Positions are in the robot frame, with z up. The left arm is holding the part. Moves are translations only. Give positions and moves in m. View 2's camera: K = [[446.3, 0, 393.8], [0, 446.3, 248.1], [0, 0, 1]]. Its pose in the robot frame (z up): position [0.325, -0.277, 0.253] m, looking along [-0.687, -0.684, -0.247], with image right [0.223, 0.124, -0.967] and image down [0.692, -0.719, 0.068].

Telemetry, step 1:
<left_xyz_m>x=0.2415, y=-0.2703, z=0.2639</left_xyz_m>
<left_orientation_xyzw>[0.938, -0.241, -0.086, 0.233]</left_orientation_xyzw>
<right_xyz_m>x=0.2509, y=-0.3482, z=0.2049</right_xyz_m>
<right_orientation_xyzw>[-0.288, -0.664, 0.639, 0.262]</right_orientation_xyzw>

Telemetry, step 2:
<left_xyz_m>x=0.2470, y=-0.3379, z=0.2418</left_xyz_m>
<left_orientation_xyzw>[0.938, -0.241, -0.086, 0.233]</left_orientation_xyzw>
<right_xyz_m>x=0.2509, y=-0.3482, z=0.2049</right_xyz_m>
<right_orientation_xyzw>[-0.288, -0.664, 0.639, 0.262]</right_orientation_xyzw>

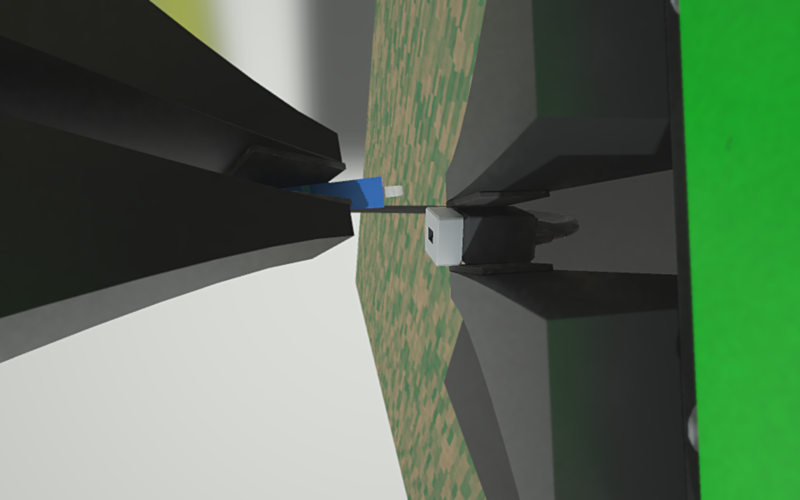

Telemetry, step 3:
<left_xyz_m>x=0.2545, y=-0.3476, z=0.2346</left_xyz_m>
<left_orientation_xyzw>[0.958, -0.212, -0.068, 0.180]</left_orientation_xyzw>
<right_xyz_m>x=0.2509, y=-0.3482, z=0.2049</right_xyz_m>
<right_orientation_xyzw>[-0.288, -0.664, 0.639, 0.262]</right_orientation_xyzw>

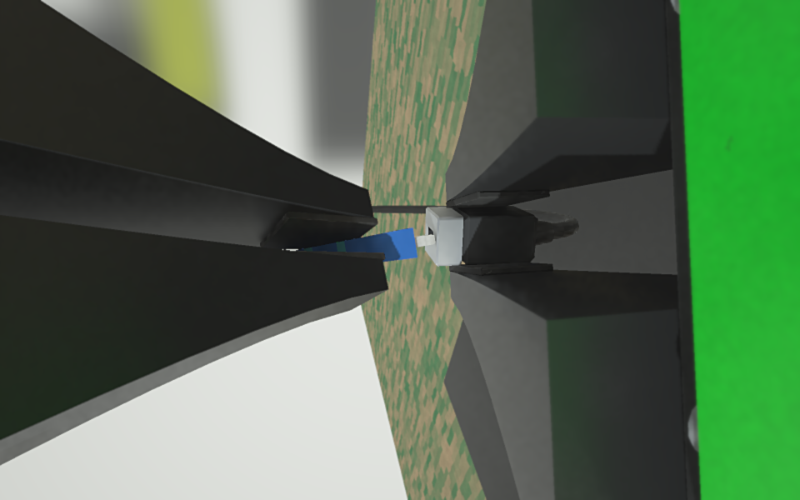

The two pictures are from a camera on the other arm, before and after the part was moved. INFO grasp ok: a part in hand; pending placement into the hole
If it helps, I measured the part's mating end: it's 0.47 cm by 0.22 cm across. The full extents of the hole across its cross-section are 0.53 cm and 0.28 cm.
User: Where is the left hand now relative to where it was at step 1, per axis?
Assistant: x=0.0130, y=-0.0773, z=-0.0293

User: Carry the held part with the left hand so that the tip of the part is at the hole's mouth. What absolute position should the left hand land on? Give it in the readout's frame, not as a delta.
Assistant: x=0.2511, y=-0.3496, z=0.2337
